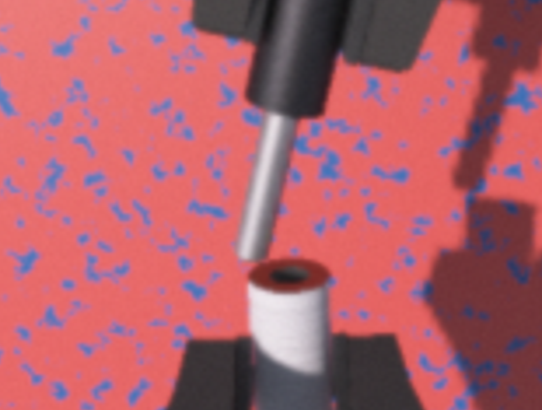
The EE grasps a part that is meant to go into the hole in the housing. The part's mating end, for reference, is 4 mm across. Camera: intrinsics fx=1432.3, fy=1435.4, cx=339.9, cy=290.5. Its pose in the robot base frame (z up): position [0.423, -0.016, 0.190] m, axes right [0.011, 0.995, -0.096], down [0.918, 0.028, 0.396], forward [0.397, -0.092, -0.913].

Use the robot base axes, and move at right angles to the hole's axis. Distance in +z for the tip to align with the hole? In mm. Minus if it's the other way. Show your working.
Move right ≈ 4.2 mm, along [-0.01, 0.99, -0.16]
Move away from the camera ≈ -1.9 mm, along [-0.05, -0.16, -0.99]
z: 4.2 × -0.16 + -1.9 × -0.99 = 1.2 mm
Answer: 1.2
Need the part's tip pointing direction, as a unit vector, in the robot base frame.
[0.97, -0.24, -0.01]
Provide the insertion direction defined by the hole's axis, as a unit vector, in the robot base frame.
[1.00, 0.00, -0.05]
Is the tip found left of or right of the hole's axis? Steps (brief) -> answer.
Tip at (249, 257), hole at (289, 275)
Gap along the axis ≈ 1.5 mm
Pushed straight in, it lands at (250, 269)
Its miss has a component of 38.6 px left
Scale that way ≈ 9.15 px/mm
Offset = 38.6 / 9.15 = 4.2 mm
Answer: Left
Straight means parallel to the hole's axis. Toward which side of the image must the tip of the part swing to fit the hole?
Right
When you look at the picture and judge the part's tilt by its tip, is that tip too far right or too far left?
The tip is too far left.
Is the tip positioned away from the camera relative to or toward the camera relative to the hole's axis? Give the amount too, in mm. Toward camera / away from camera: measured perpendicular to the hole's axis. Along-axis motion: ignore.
Away, 1.9 mm
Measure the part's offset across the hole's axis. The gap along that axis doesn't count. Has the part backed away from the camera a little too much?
Yes
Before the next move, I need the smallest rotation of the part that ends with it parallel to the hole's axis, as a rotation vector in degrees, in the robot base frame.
[1, 2, 14]
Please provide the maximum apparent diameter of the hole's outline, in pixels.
41 px
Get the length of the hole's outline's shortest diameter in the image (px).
18 px
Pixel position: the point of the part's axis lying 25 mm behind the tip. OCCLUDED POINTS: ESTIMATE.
(299, 39)
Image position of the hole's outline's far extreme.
(288, 266)
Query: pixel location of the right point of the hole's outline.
(310, 274)
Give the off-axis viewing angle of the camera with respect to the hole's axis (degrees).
65°
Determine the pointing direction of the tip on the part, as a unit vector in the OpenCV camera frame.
[-0.23, 0.88, 0.42]
